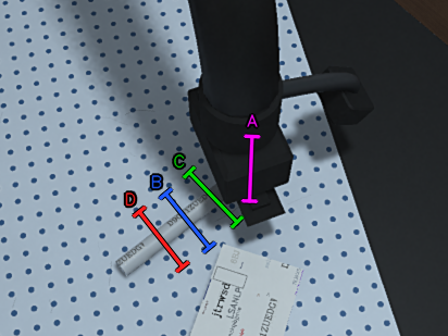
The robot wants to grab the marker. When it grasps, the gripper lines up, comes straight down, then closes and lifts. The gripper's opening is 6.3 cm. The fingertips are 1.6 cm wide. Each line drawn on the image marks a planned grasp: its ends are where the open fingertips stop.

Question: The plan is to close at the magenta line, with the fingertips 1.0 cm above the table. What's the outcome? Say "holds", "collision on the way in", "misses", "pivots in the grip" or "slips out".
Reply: slips out
